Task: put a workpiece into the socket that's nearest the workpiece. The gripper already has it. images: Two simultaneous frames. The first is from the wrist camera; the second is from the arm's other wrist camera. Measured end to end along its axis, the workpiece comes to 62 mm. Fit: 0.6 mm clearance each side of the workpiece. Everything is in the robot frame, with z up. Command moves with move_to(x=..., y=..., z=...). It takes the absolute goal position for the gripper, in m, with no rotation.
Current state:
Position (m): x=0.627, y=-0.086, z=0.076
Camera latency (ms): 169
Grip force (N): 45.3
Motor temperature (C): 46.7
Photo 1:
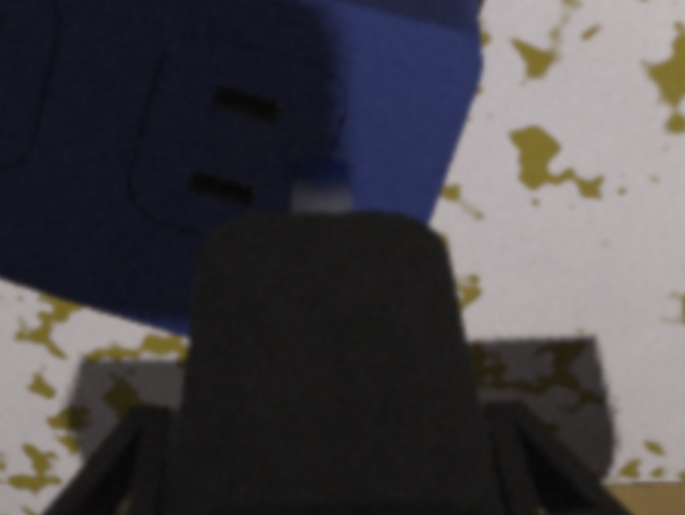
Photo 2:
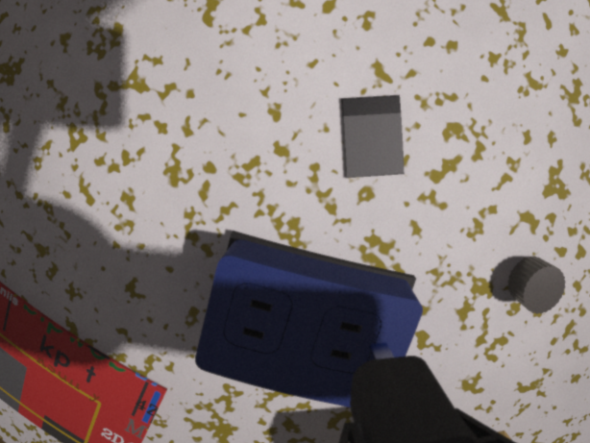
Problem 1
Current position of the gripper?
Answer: x=0.627, y=-0.086, z=0.076
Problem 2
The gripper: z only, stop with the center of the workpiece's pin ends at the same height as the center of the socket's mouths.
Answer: move_to(x=0.627, y=-0.086, z=0.067)
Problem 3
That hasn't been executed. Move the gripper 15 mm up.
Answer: move_to(x=0.627, y=-0.086, z=0.091)
